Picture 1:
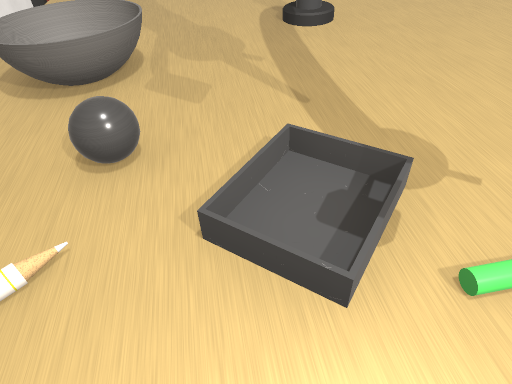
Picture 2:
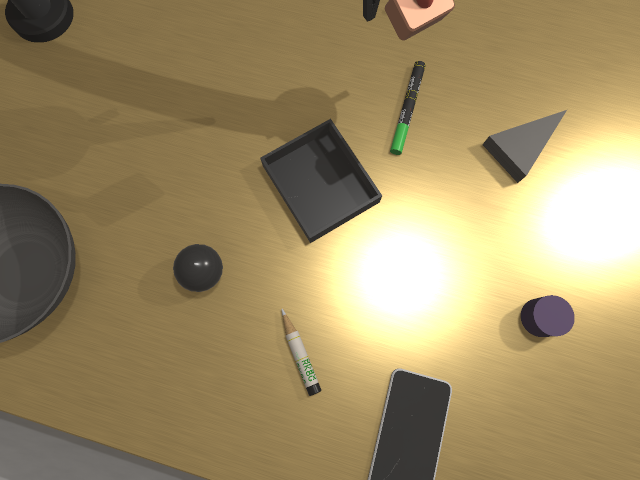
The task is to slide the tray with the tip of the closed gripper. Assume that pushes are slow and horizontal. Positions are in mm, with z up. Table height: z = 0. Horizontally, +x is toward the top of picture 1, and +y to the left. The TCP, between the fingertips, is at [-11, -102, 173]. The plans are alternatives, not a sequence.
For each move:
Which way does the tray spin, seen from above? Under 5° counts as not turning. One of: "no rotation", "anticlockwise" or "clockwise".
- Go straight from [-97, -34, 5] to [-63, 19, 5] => clockwise
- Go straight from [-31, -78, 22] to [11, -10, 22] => anticlockwise
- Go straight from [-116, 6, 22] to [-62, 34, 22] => clockwise
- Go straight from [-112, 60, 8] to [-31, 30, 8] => no rotation
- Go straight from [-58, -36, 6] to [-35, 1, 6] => no rotation
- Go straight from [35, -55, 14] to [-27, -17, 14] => clockwise
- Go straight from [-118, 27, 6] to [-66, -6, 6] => anticlockwise
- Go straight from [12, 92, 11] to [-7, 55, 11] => no rotation
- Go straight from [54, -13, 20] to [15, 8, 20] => no rotation
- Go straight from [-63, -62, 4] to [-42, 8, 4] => clockwise
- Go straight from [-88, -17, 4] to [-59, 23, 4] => clockwise
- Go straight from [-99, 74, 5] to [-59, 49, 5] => no rotation
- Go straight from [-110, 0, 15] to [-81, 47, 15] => clockwise
